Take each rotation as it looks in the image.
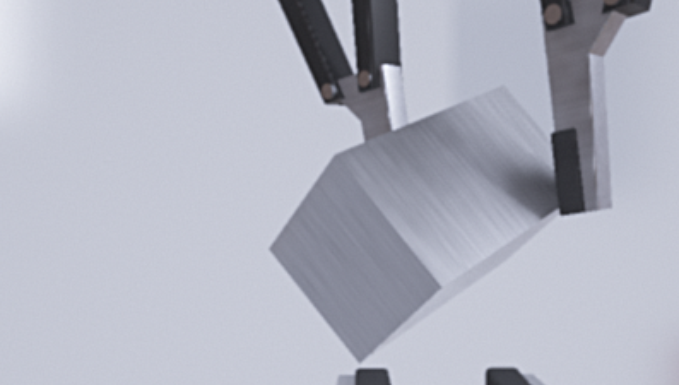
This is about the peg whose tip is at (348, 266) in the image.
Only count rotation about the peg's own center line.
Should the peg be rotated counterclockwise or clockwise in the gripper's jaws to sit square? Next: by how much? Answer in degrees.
clockwise, 30°
